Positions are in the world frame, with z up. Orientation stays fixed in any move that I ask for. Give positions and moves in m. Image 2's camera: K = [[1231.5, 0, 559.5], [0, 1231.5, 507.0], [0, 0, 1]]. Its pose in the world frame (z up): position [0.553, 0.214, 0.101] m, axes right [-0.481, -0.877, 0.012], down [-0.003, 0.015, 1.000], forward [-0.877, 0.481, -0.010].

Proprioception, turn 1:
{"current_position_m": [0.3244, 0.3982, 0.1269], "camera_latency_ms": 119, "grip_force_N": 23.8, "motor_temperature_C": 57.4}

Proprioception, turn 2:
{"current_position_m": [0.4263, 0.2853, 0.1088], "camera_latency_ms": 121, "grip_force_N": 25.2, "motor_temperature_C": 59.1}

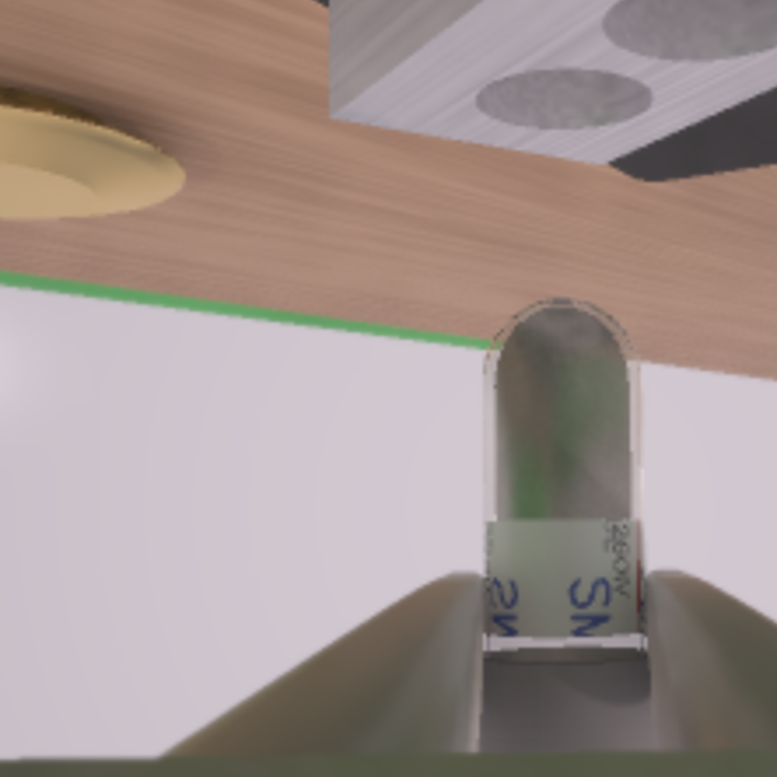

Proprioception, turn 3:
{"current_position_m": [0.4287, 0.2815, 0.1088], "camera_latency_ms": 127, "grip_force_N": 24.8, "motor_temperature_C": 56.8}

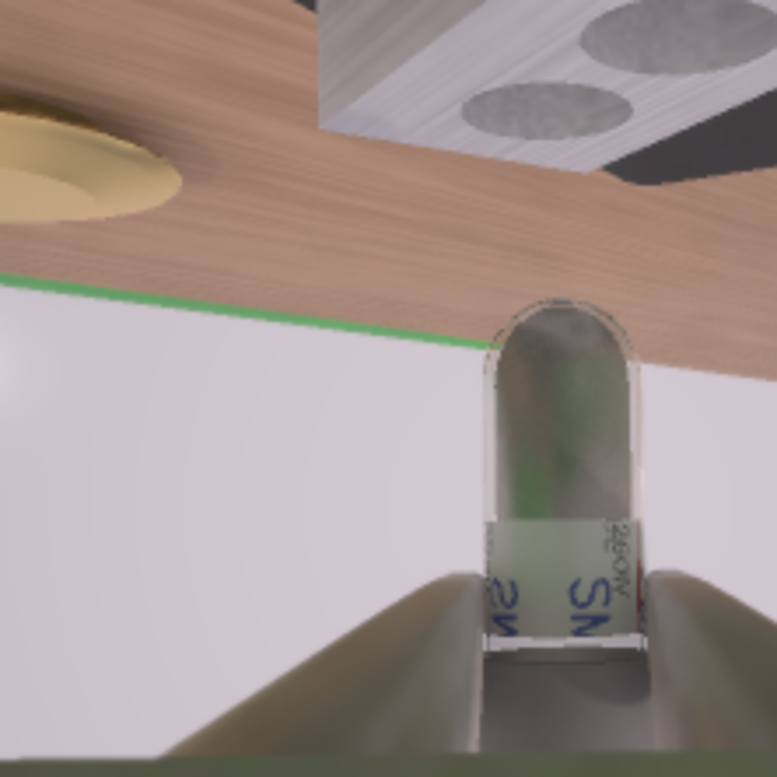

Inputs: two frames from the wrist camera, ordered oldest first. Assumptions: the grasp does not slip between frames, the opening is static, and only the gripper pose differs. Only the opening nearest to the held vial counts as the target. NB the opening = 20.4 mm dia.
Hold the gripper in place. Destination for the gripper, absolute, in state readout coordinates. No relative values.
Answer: [0.4287, 0.2815, 0.1088]
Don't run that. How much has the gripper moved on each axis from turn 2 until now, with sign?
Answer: [0.0024, -0.0038, 0.0000]
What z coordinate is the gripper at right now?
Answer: 0.1088
